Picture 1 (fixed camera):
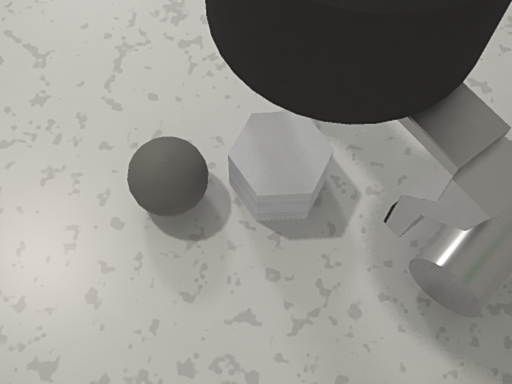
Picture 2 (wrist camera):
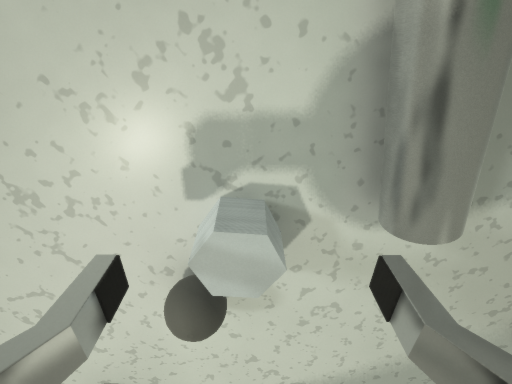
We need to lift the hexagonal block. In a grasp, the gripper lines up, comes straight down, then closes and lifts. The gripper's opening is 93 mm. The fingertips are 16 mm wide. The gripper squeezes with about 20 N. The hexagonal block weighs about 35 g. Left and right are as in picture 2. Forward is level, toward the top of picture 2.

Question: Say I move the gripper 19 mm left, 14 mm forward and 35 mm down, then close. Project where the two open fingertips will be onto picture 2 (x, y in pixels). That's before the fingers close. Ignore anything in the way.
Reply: [108, 193] and [308, 194]

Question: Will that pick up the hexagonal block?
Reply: No
